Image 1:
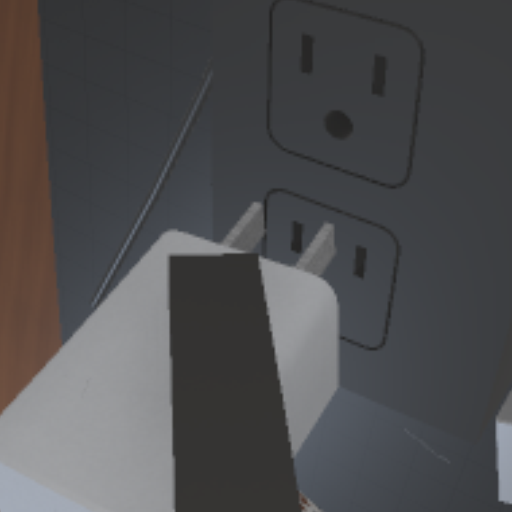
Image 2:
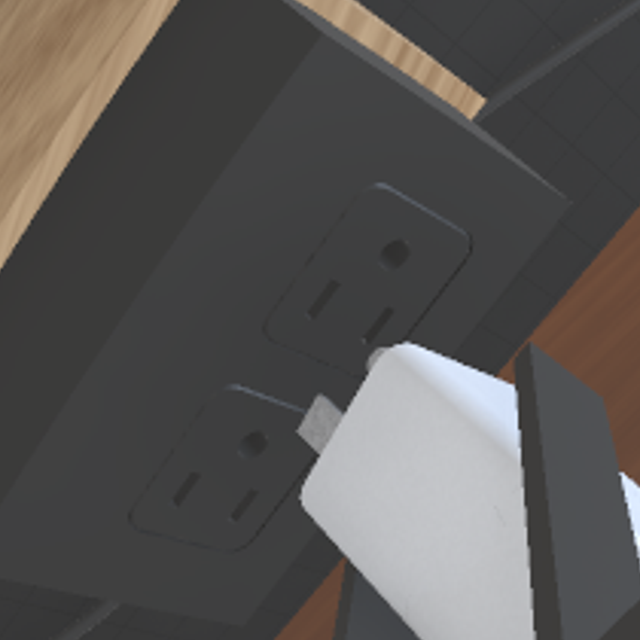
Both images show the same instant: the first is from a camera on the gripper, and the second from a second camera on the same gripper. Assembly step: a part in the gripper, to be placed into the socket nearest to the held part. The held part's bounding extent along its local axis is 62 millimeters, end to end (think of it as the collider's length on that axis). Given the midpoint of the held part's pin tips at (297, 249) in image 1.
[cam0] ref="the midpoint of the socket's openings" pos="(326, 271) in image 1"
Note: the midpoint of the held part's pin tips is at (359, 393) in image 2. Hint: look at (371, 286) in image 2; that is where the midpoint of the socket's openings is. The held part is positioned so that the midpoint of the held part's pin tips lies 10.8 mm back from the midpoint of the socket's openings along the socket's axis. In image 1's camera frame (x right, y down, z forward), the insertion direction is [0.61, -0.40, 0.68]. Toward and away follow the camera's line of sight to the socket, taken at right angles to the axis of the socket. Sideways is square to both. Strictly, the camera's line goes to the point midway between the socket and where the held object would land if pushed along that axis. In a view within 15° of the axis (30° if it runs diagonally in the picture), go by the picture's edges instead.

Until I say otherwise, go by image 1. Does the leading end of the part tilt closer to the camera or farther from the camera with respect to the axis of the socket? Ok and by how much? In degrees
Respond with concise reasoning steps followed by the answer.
Leading end at (297, 249)
50 mm back along its center line: (124, 479)
If it were straight, that would be at (102, 446)
The difference has a component of 10.9 px farther from the camera
At about 3.33 px/mm, that's 10.9 / 3.33 = 3.3 mm
Its back end leans asin(3.3 / 50) = 4° that way, so its leading end points closer to the camera
=> Closer, 4 deg
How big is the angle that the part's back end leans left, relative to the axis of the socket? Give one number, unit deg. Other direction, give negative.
-6
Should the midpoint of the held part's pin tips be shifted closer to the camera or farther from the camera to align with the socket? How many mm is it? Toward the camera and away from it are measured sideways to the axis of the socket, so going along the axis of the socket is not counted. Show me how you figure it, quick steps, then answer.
Image 1: leading end at (297, 249), socket at (326, 271)
Image 2: leading end at (359, 393), socket at (371, 286)
Let g be the gap along the axis, d the offset away from image 1's camera, and s the offset to the right in image 1
s ≈ -6.3 mm
In image 1 it looks 0.4 mm out along the axis: 0.73 g + 0.68 d + 0.02 s = 0.4
In image 2 it looks -12.0 mm across the axis (right is positive): 0.97 d + 0.23 s = -12.0
Solving: g = 10.9 mm, d = -10.9 mm
=> Farther, 10.9 mm
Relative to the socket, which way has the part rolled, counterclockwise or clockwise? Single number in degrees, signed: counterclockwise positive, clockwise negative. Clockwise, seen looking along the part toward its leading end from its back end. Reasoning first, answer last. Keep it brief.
Across its leading end, its midline runs from (259, 237) to (336, 261)
Matched to the socket, that would run from (258, 236) to (336, 263)
So it's rolled about 3° counterclockwise
=> 3
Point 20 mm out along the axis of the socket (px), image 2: (441, 362)
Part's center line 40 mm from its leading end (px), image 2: (520, 546)
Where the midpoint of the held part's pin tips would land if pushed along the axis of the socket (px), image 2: (324, 352)
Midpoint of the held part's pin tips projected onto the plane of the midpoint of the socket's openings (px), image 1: (328, 215)
